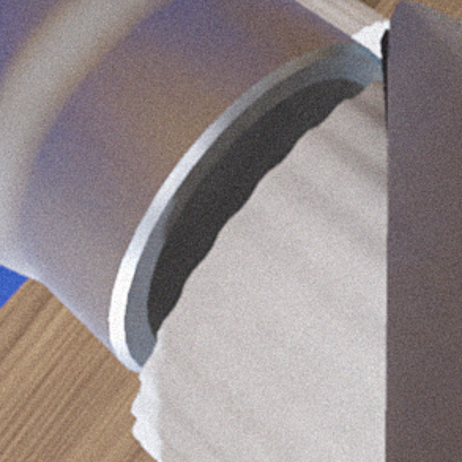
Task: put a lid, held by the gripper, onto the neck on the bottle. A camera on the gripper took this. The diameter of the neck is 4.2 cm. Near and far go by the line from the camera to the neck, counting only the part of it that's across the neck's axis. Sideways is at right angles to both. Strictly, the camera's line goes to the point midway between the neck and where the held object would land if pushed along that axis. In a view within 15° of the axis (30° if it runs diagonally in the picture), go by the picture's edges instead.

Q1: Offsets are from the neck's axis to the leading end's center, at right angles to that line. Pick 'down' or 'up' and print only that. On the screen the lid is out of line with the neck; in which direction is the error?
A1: down
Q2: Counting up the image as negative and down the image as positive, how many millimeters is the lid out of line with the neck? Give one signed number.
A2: +2 mm
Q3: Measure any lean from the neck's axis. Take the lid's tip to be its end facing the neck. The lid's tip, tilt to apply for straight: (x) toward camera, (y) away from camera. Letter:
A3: y
